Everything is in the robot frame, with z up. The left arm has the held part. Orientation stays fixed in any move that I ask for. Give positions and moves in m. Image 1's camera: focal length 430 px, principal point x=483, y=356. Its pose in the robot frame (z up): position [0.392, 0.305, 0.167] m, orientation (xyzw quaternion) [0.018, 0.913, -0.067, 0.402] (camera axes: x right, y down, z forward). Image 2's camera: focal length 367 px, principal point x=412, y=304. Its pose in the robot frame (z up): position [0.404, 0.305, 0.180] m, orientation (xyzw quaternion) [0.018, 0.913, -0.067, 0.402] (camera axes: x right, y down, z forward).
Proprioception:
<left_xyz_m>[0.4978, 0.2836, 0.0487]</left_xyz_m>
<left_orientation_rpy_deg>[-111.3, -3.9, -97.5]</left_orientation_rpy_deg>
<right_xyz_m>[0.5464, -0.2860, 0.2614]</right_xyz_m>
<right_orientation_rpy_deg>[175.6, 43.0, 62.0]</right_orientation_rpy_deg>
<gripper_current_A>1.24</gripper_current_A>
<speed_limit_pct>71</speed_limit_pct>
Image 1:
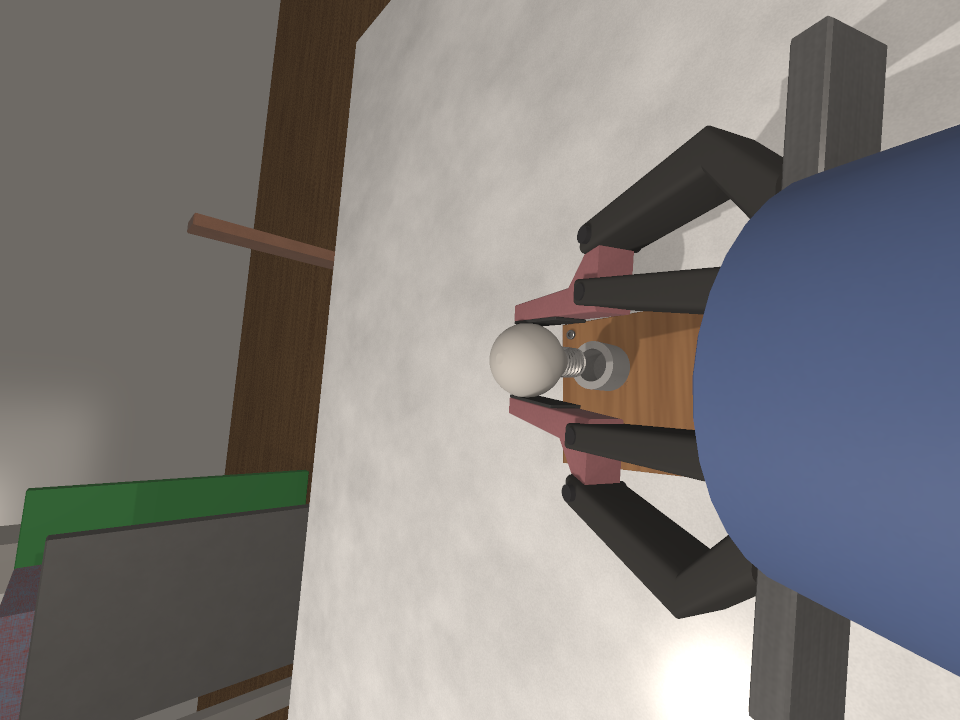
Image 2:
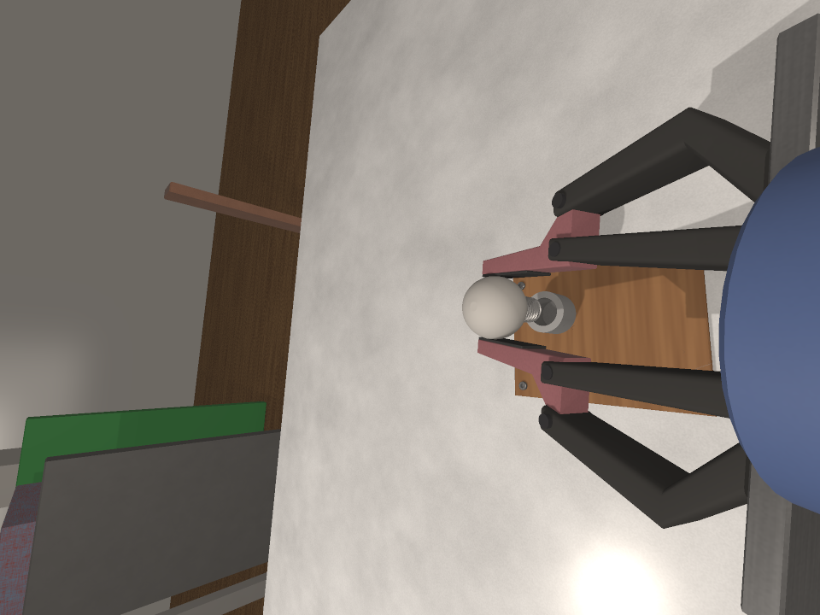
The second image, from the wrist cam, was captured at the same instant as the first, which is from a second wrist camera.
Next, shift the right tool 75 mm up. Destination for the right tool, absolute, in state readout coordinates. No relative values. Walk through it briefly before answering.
Now at [0.5464, -0.2860, 0.2614]
Move by [0.0000, 0.0000, 0.0750]
x: 0.5464 + 0.0000 = 0.5464
y: -0.2860 + 0.0000 = -0.2860
z: 0.2614 + 0.0750 = 0.3364
=> [0.5464, -0.2860, 0.3364]

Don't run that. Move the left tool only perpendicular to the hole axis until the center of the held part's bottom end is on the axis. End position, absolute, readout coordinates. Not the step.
[0.4971, 0.2835, 0.0487]

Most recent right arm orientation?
[175.6, 43.0, 62.0]
